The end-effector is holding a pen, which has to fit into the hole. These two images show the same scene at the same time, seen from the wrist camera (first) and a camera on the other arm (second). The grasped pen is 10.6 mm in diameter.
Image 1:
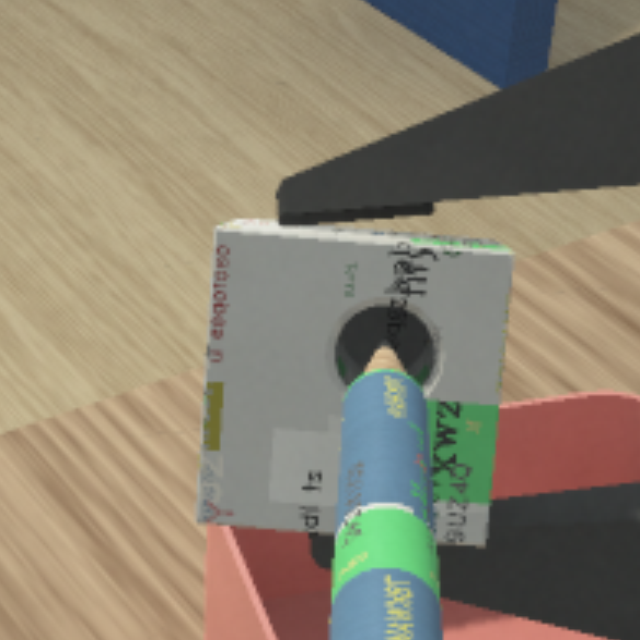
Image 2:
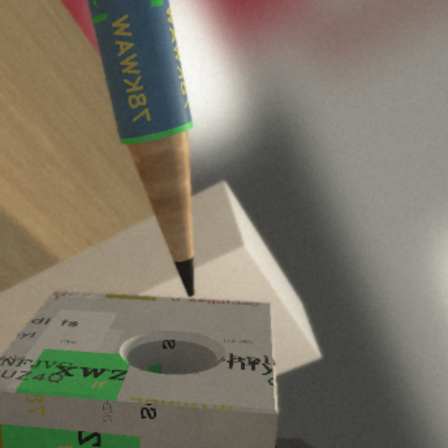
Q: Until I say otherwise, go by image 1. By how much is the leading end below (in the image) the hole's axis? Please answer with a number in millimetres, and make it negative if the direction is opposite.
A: -3

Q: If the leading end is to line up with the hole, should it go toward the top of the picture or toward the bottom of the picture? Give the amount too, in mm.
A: 3 mm down

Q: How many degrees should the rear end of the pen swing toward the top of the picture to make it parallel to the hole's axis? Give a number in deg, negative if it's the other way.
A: 13

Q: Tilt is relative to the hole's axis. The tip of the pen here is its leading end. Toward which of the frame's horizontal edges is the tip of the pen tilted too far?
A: Toward the top edge
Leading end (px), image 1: [384, 343]
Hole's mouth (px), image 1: [384, 355]
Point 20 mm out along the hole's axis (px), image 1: [384, 371]
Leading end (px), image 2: [191, 295]
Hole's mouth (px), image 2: [172, 351]
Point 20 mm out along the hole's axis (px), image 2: [175, 230]
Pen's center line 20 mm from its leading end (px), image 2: [164, 168]
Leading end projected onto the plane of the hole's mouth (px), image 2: [189, 351]
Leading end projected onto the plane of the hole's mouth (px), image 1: [384, 337]

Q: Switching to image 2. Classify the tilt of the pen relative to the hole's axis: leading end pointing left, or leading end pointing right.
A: Right

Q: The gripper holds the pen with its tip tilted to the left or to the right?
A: The tip is tilted to the right.

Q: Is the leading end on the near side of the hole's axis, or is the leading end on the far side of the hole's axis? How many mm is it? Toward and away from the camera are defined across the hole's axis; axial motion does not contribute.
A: 0 mm

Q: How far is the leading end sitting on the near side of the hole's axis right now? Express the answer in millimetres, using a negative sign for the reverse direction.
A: 0
